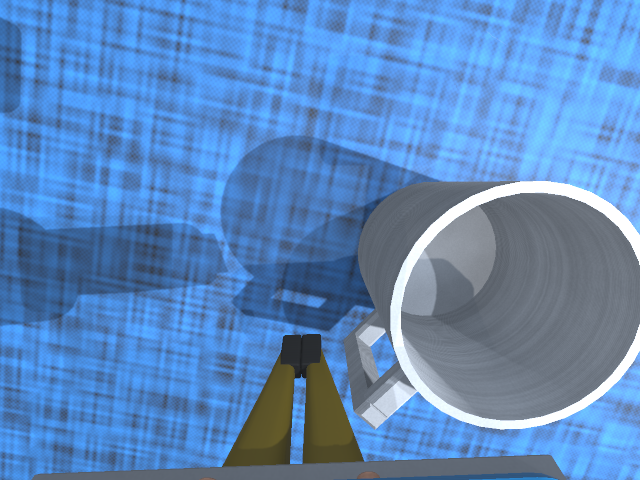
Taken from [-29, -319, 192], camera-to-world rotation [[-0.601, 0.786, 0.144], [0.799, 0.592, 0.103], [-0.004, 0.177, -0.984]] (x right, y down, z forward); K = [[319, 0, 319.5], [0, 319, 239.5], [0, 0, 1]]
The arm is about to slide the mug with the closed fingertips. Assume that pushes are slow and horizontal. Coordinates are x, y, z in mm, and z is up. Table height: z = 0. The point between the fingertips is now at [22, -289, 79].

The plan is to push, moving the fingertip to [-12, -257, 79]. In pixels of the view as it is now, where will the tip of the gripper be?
[424, 320]

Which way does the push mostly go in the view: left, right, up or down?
right

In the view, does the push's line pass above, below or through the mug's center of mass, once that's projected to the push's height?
Through it

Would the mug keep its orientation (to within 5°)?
Yes.

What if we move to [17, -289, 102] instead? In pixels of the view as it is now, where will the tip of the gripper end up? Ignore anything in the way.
[308, 364]

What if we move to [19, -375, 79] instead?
[112, 197]

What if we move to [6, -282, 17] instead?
[335, 273]

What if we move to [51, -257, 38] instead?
[322, 376]

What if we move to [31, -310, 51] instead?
[259, 300]

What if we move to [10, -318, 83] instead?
[256, 275]

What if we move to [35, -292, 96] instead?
[270, 387]
